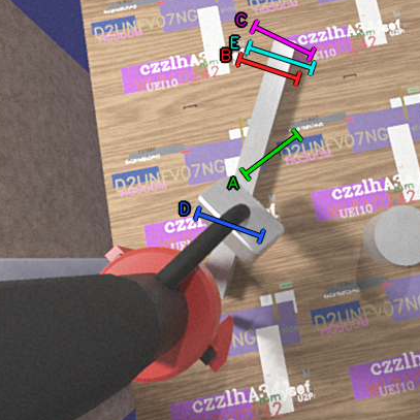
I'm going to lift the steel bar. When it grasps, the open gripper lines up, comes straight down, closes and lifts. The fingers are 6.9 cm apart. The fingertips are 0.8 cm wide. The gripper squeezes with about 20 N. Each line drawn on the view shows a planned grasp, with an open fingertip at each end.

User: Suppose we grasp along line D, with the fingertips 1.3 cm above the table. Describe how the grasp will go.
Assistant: It swings in the fingers, since they grip too far from its center of mass.
